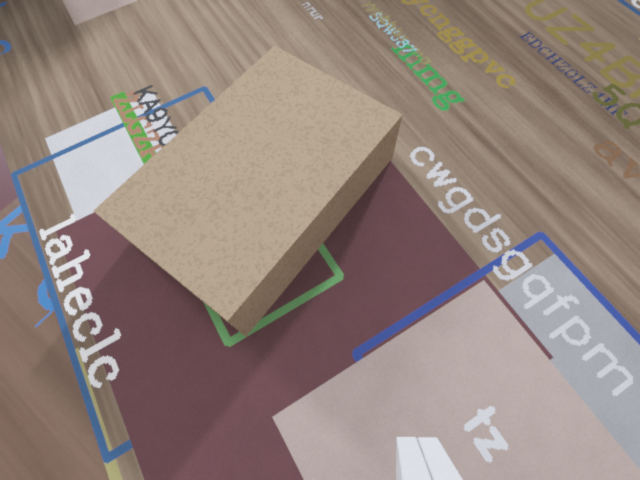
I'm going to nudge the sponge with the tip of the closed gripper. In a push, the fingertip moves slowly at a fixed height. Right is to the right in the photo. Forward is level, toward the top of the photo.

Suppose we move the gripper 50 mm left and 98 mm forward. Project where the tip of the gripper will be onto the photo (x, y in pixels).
(259, 167)

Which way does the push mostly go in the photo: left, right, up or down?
up

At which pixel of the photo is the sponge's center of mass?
(261, 181)

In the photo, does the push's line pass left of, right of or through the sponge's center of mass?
Through it

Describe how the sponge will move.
It slides along with almost no turn.

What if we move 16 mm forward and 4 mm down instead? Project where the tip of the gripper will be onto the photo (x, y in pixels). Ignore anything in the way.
(407, 397)

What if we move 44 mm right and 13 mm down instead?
(554, 453)

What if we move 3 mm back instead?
(417, 468)

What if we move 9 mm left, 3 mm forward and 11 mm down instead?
(380, 442)
